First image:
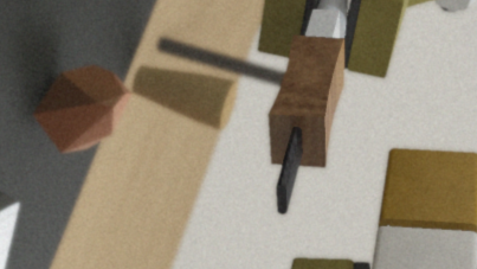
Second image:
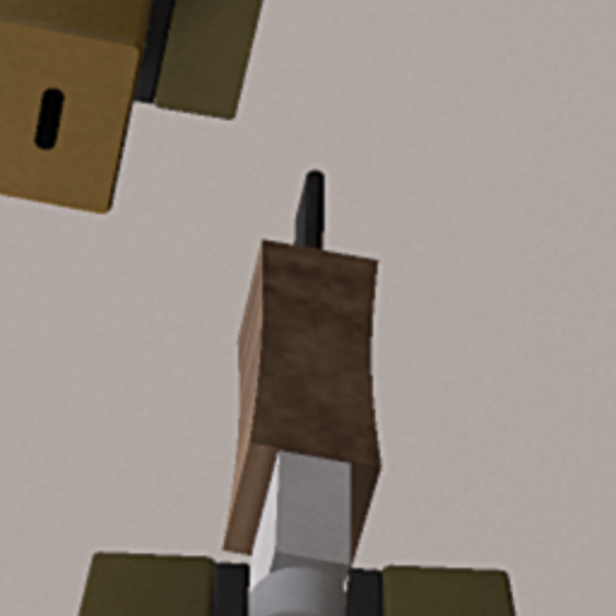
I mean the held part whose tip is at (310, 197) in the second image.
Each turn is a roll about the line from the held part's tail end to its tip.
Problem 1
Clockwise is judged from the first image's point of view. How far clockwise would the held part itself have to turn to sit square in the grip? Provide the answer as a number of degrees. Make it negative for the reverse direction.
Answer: +10
